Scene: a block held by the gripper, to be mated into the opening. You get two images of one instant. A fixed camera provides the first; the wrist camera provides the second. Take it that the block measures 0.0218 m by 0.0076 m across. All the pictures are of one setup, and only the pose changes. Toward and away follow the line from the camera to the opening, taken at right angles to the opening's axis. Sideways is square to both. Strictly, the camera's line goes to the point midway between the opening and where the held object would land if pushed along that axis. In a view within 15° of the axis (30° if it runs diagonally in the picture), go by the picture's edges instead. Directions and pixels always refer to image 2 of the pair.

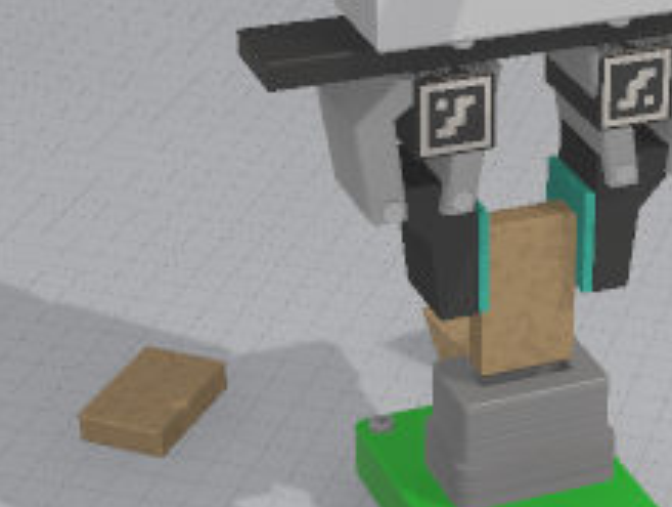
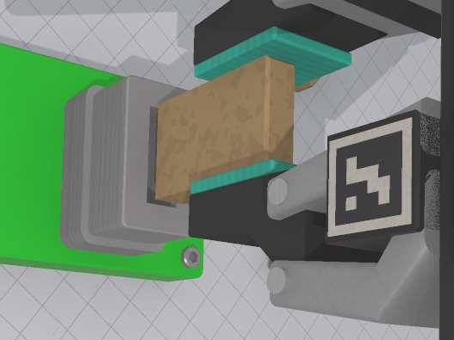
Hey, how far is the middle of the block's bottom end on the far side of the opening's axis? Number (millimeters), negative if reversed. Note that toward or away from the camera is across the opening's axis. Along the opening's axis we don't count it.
0.0
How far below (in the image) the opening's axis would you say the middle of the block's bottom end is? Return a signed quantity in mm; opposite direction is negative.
0.0

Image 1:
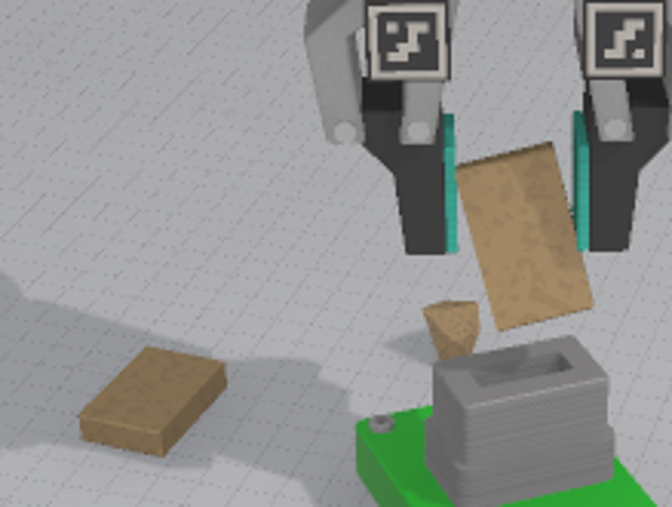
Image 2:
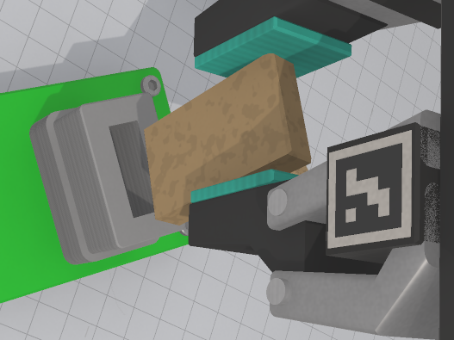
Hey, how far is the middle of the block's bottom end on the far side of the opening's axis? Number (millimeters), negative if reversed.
-3.9
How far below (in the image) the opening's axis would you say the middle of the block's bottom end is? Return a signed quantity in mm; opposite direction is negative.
3.9

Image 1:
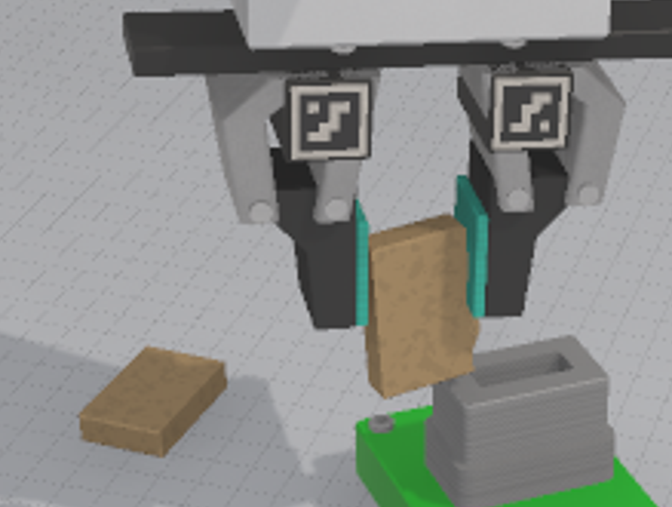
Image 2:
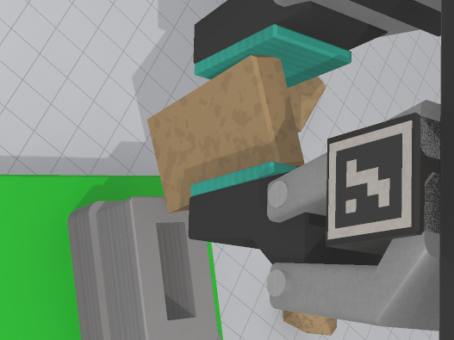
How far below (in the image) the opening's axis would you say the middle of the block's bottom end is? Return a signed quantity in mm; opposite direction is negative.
-23.4

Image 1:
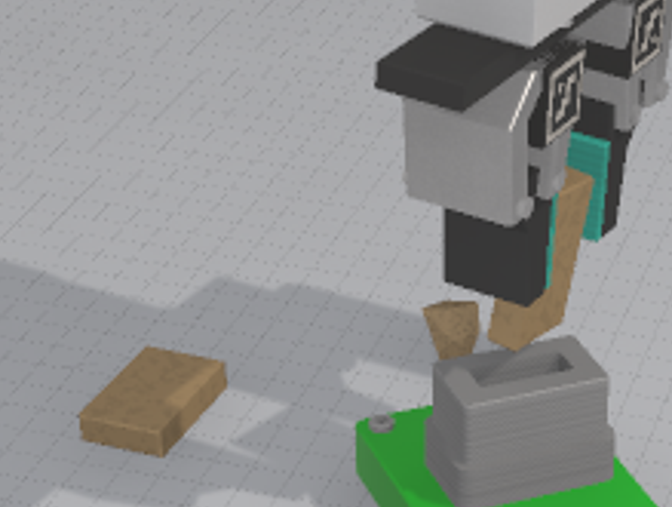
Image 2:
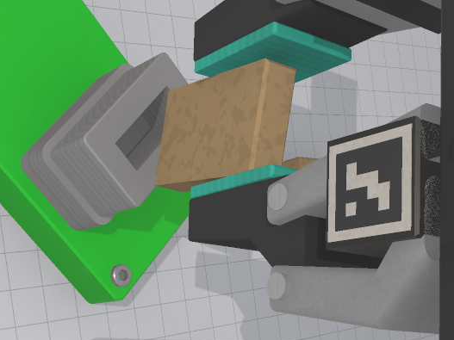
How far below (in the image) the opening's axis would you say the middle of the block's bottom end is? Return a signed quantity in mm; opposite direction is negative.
5.0

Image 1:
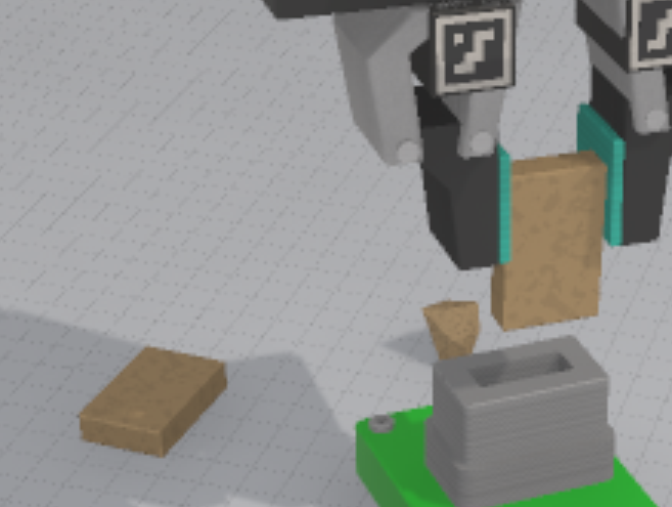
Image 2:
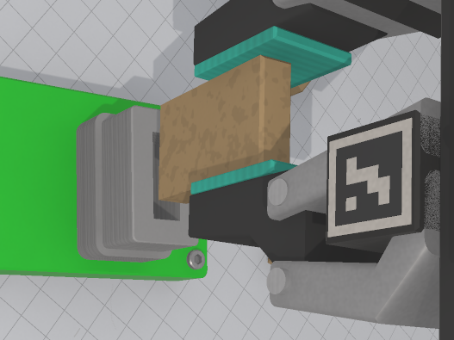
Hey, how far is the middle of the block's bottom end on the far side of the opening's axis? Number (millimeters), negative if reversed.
-11.2
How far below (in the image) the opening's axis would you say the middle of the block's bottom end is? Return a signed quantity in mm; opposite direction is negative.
-4.4

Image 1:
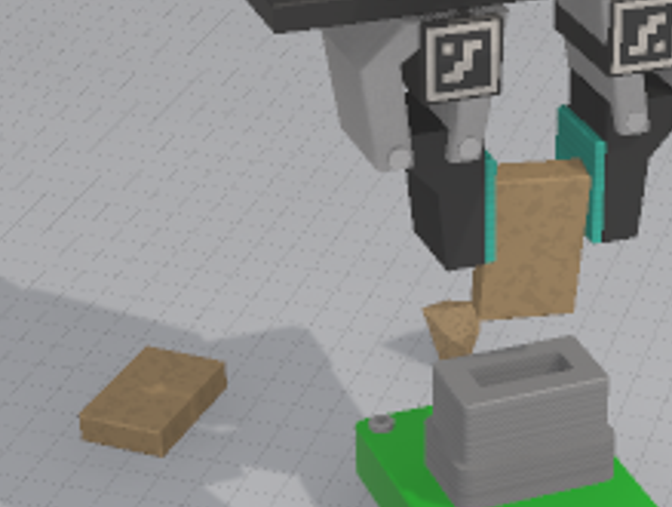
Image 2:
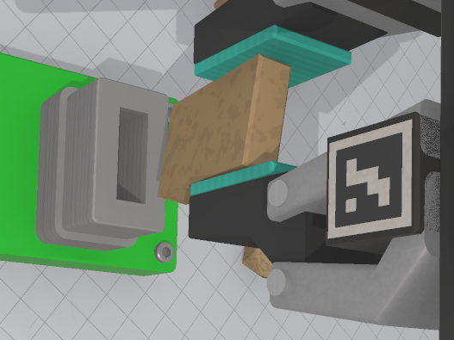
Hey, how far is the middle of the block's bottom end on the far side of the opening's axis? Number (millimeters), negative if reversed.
3.0
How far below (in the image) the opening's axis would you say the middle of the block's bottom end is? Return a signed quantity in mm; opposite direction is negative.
3.6
